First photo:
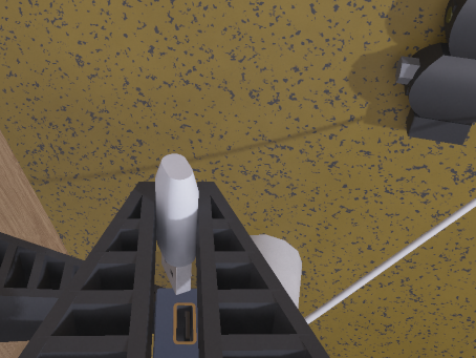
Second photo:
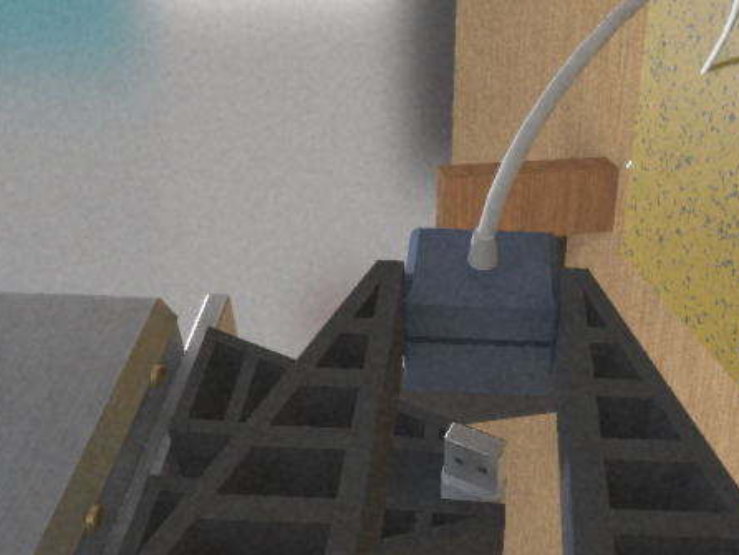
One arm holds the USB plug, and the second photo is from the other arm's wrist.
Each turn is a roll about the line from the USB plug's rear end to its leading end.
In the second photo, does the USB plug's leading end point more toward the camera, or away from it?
Toward

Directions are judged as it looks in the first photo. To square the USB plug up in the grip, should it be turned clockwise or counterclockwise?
Clockwise
